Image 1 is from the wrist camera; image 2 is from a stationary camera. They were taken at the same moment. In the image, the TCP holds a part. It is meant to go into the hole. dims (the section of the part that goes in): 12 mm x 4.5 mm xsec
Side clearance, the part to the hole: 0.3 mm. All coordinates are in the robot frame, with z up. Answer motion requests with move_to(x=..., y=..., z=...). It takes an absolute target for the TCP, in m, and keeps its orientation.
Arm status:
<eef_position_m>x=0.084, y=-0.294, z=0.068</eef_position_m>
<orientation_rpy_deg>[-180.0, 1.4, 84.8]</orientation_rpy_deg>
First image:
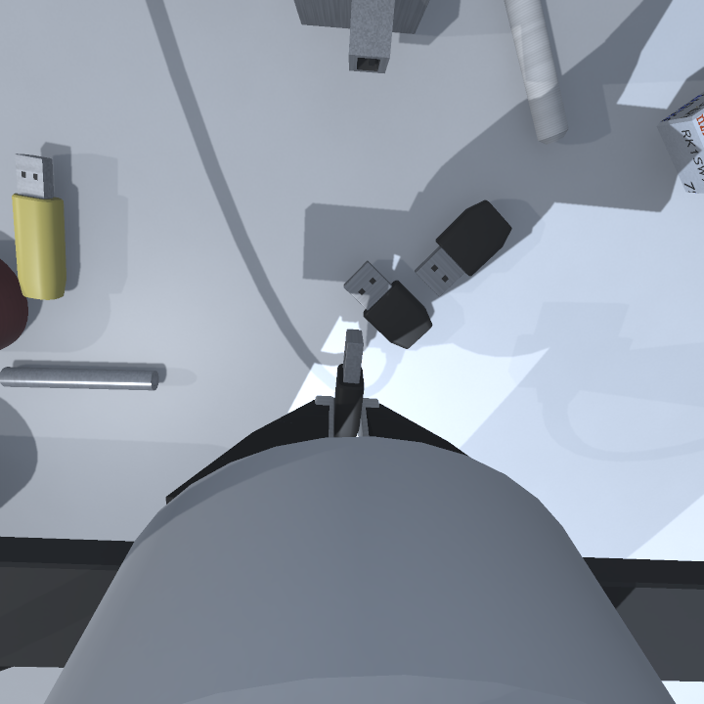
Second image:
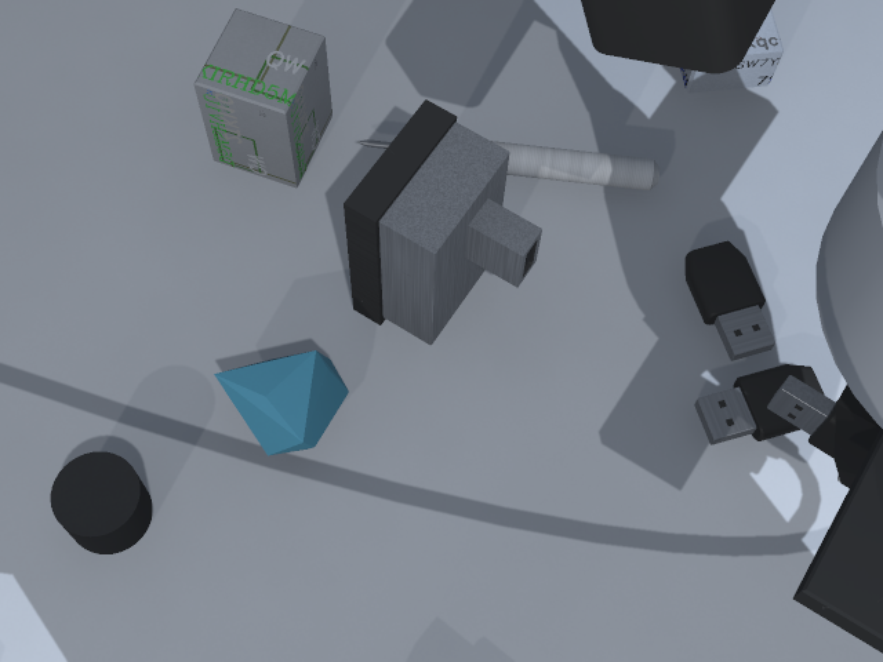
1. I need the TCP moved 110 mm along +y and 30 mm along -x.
move_to(x=0.054, y=-0.184, z=0.068)
